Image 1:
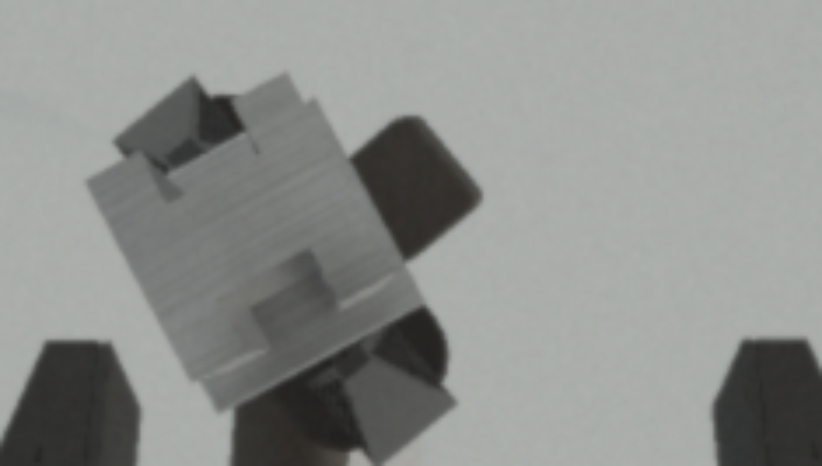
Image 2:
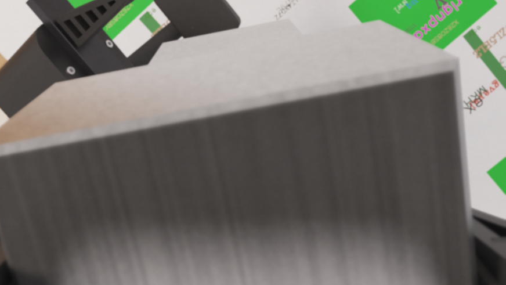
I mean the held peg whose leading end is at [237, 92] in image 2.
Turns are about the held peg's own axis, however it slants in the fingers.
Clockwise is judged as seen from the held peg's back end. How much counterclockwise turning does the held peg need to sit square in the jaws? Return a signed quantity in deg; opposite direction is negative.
-11
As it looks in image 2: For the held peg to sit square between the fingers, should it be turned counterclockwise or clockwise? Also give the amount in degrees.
11° clockwise
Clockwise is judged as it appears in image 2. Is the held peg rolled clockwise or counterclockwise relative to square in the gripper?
counterclockwise
